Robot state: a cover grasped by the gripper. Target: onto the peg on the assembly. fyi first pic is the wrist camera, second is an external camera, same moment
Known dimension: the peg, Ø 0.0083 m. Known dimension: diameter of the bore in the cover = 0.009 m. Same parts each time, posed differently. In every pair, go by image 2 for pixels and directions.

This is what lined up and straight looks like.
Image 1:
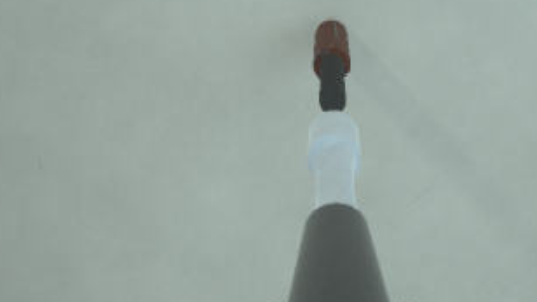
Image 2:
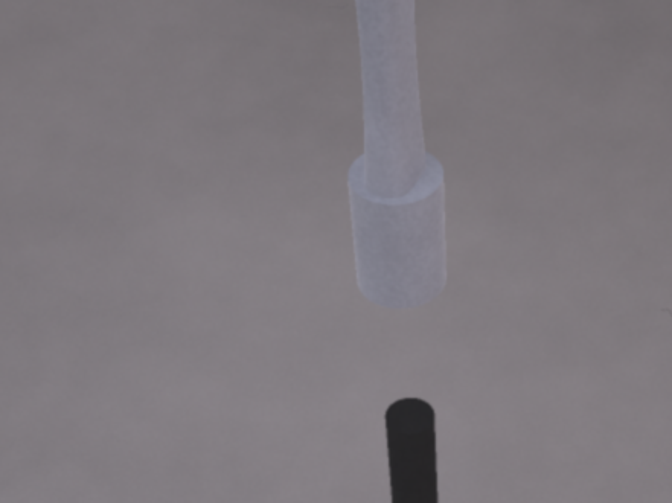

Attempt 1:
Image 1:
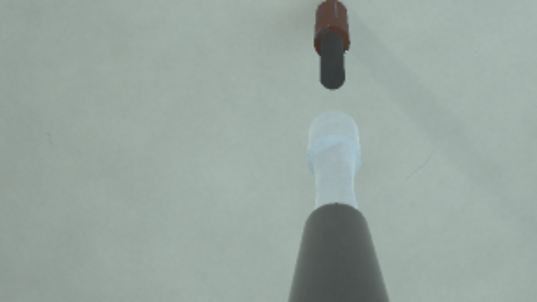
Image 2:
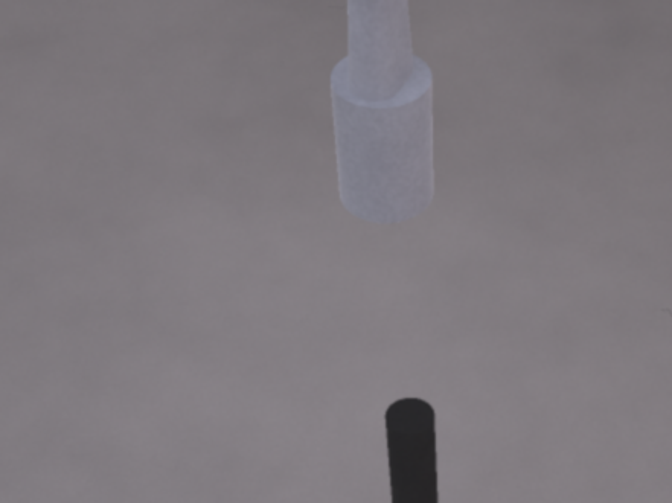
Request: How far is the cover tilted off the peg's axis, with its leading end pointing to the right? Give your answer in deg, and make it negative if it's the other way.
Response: -1
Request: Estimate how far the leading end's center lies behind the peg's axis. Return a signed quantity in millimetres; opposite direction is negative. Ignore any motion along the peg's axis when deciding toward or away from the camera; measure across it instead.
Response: 1.9

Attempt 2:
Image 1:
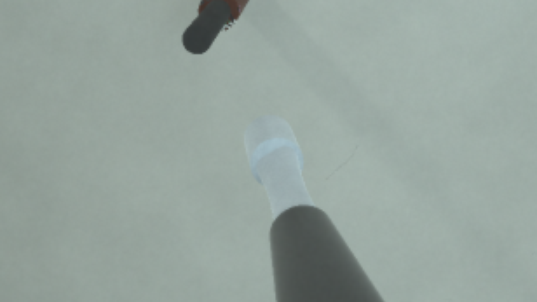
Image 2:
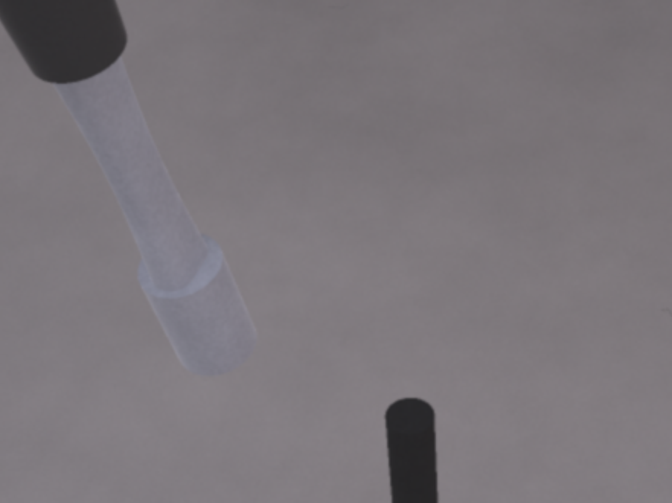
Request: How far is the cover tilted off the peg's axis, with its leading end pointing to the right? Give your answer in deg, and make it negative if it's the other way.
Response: 9
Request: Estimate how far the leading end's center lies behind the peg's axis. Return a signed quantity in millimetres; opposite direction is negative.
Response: 11.6

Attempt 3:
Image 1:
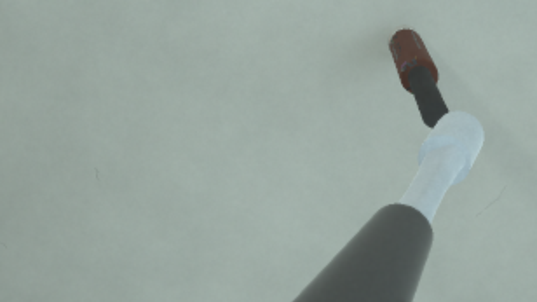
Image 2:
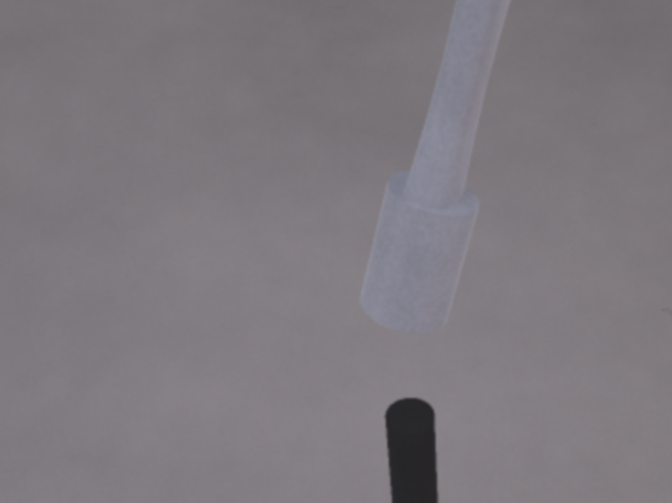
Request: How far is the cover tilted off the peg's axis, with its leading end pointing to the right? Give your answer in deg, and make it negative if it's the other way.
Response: -16
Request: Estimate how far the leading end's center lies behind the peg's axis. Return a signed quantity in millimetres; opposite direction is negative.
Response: -4.5

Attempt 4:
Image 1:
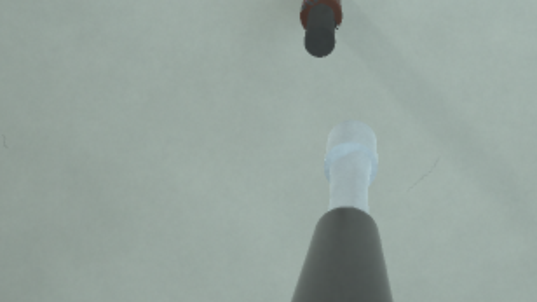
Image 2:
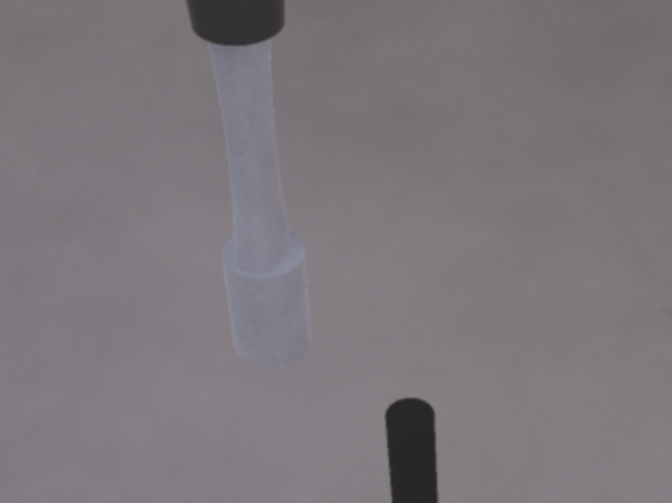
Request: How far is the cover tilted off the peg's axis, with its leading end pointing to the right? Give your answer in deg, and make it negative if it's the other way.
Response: -2
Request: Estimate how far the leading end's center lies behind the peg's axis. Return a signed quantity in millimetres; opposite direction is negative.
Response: 18.8

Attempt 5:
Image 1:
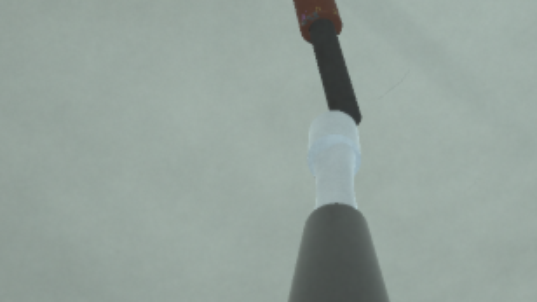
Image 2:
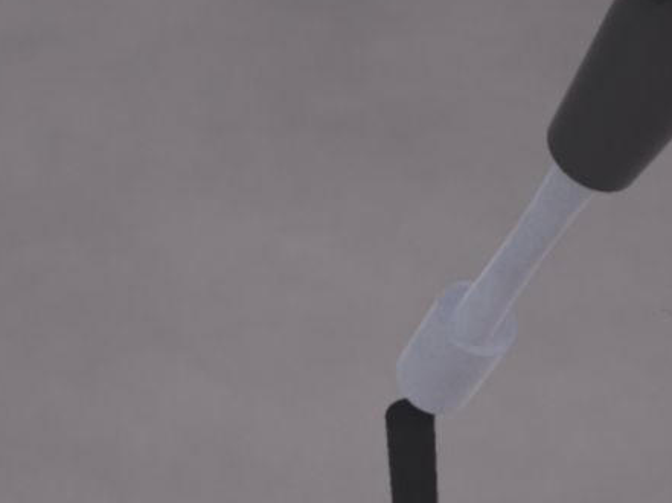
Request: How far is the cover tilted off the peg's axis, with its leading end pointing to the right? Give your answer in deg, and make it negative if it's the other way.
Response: -21
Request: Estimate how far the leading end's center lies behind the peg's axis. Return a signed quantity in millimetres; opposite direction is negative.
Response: 2.3
